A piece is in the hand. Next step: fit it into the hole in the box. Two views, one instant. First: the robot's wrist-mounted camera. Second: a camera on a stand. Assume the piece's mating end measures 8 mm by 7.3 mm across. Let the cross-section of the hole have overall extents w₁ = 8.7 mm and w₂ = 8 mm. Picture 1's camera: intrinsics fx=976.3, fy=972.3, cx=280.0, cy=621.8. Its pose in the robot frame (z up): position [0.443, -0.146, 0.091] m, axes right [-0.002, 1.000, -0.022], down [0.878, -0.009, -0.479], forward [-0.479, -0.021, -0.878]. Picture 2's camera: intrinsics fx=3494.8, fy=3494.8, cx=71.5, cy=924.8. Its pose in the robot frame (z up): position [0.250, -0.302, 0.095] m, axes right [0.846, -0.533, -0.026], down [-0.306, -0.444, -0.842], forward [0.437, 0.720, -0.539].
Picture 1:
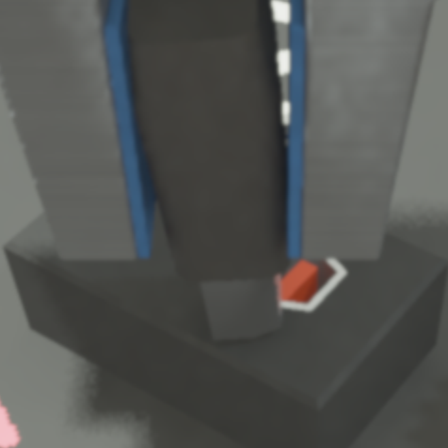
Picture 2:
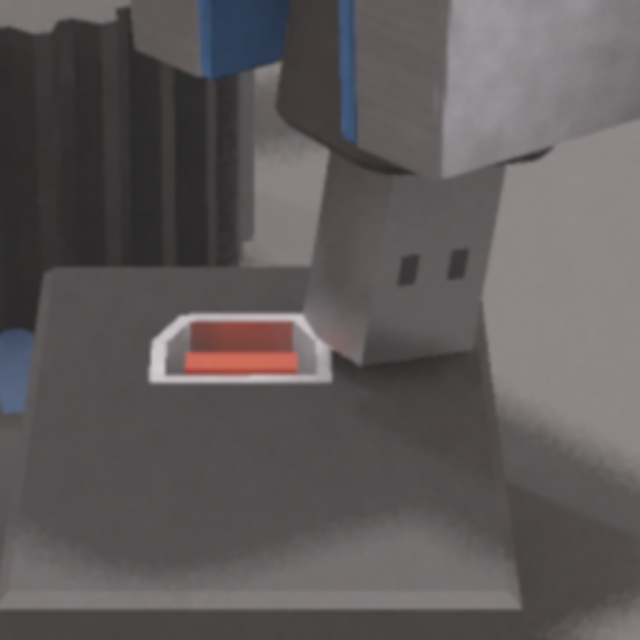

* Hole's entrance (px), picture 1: (293, 274)
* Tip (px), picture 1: (247, 309)
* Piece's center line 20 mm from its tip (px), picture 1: (223, 162)
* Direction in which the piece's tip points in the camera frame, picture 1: [0.08, 0.36, 0.93]
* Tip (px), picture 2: (378, 337)
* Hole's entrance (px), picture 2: (241, 348)
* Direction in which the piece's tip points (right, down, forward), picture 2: [-0.12, 0.85, 0.52]
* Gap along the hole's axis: 0.8 mm
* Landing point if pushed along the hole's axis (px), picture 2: (377, 351)
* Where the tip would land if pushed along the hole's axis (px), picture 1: (248, 315)

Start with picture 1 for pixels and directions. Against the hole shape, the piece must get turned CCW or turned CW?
CW

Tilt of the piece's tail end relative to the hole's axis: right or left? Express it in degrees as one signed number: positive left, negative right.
4

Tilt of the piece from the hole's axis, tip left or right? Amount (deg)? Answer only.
4° right

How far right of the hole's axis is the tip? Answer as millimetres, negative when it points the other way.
-5.2

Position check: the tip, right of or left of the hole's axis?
Left

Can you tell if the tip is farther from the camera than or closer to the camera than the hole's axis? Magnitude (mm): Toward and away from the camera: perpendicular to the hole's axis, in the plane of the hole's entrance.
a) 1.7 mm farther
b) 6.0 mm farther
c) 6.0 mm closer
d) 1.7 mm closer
c

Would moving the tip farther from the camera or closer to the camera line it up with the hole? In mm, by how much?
6.0 mm farther

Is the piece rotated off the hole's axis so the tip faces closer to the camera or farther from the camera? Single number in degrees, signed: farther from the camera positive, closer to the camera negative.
8
